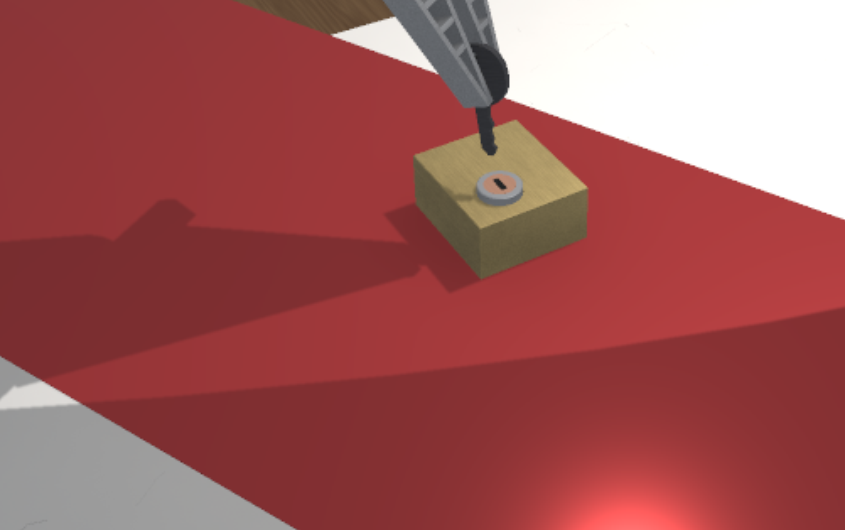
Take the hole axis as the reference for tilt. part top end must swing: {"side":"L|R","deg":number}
{"side":"R","deg":8}

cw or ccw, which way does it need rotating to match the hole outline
cw

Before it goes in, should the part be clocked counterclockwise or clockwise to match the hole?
clockwise

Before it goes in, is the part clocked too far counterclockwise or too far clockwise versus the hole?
counterclockwise

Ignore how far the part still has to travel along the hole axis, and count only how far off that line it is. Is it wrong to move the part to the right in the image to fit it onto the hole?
No

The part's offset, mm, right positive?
-3.0 mm

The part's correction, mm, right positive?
3.0 mm

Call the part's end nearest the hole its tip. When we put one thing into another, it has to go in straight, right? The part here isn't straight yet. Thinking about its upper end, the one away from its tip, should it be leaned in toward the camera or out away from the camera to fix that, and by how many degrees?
In toward the camera, 14 degrees.

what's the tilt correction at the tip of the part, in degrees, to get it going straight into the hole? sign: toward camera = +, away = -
-14°
